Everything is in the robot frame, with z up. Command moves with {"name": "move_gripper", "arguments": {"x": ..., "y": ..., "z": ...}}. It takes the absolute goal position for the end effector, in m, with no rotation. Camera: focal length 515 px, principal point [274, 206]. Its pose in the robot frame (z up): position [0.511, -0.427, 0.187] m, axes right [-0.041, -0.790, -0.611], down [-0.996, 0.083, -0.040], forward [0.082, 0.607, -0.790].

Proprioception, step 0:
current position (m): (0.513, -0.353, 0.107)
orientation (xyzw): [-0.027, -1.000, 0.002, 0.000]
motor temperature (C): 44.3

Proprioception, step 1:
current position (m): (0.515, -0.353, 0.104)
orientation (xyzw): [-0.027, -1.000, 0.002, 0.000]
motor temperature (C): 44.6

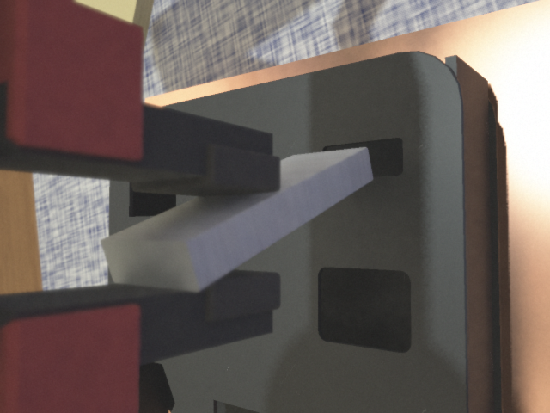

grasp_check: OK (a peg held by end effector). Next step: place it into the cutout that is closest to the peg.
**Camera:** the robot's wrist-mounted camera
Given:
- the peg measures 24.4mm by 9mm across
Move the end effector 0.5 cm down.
{"name": "move_gripper", "arguments": {"x": 0.515, "y": -0.353, "z": 0.099}}
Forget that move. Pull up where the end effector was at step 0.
(0.513, -0.353, 0.107)
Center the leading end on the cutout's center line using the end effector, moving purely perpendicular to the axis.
{"name": "move_gripper", "arguments": {"x": 0.518, "y": -0.357, "z": 0.104}}
